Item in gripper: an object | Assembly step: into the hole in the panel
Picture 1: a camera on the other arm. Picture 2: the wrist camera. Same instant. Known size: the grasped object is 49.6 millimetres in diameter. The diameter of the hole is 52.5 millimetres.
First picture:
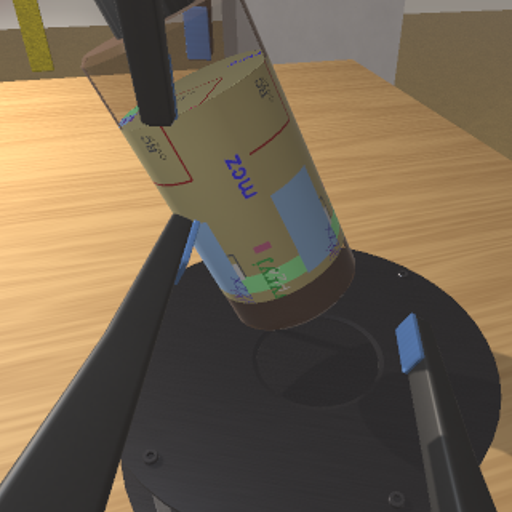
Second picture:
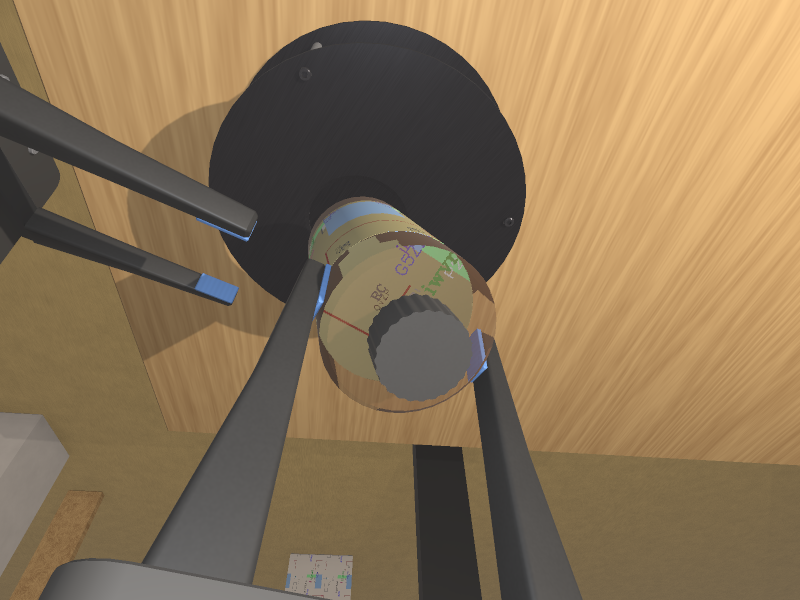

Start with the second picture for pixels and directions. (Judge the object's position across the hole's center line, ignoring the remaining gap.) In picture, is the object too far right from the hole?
Yes
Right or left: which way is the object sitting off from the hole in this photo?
right
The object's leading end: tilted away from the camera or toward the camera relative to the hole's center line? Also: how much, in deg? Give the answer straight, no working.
Away, 22 deg
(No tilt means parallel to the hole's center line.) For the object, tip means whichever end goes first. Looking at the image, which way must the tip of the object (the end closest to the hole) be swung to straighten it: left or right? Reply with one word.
right
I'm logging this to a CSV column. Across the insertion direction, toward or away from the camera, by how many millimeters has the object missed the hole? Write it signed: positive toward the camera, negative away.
9.6
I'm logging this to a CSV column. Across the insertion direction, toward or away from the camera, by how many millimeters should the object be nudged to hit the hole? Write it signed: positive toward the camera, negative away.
-9.6
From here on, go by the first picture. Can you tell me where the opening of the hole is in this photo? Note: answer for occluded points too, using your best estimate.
(318, 356)
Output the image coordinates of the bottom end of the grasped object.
(296, 286)
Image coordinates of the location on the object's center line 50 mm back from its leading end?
(238, 176)
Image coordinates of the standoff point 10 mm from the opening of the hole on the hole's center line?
(319, 339)
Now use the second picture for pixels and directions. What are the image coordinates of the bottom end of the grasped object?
(361, 249)
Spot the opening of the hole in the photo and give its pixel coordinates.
(356, 223)
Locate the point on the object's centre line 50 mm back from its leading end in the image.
(379, 280)
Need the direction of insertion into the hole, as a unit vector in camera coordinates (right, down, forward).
[-0.02, -0.66, 0.75]
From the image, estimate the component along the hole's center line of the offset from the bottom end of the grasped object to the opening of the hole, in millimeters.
37.9 mm
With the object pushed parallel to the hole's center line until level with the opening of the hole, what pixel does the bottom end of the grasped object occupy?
(364, 208)
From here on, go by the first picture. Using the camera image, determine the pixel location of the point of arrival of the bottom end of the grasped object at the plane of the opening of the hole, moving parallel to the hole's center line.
(294, 356)
